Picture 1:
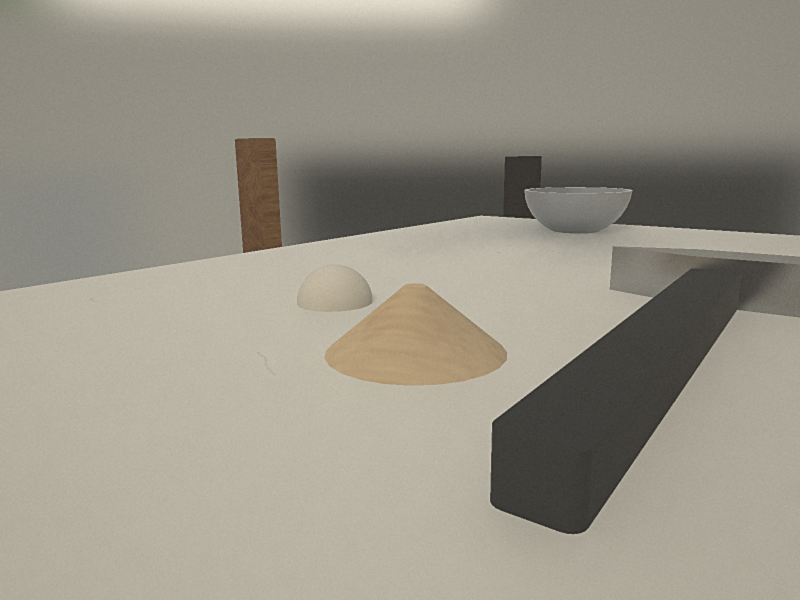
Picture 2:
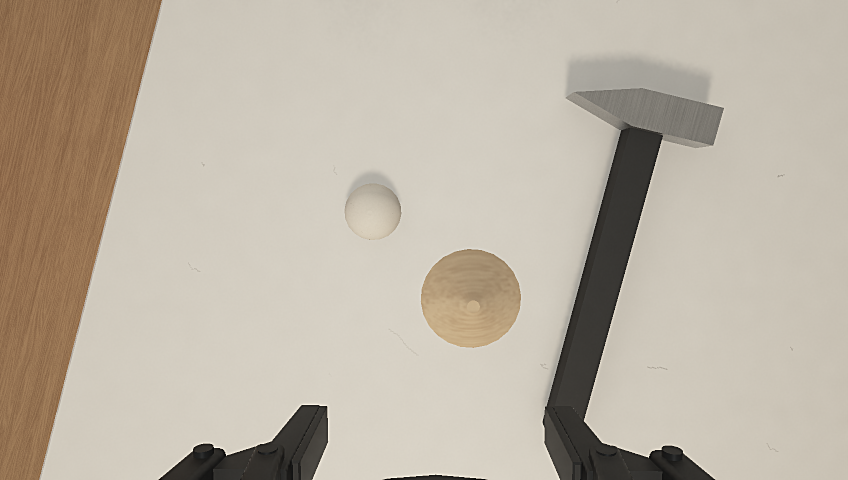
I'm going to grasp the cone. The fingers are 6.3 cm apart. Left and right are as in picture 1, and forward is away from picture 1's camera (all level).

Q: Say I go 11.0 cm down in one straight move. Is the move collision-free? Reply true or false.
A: true
